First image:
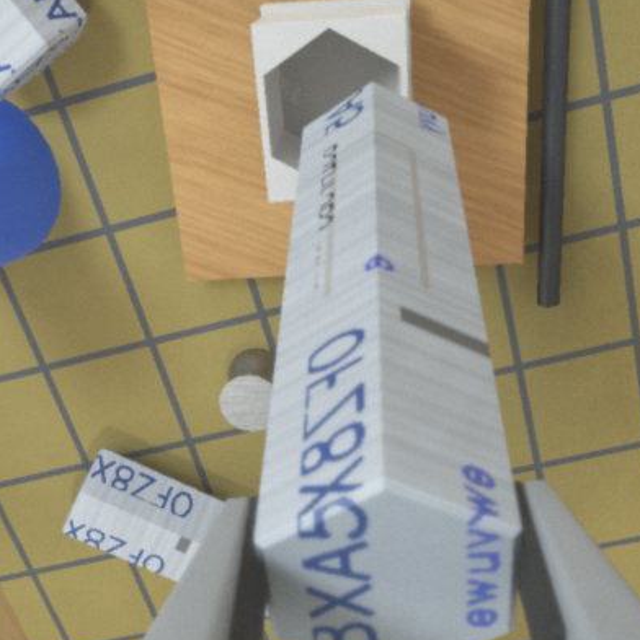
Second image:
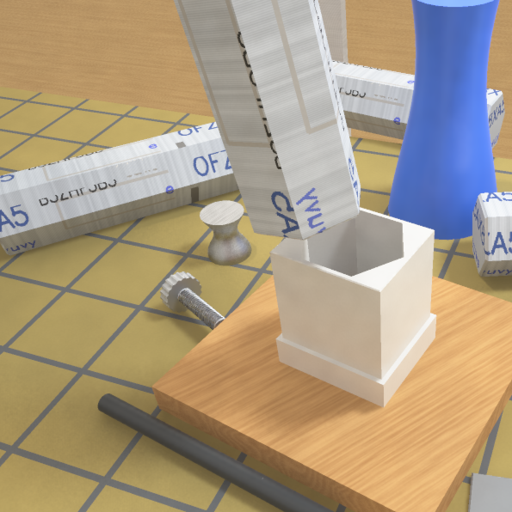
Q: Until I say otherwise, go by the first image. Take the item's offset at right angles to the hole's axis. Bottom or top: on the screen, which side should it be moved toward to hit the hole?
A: top
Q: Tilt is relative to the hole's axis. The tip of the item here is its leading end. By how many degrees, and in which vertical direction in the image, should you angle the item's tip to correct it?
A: 12° down
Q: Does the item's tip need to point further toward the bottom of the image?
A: Yes
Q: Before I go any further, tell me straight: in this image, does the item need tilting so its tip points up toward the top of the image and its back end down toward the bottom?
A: No
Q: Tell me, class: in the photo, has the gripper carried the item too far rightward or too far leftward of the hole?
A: It has carried it too far rightward.
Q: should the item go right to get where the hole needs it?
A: no
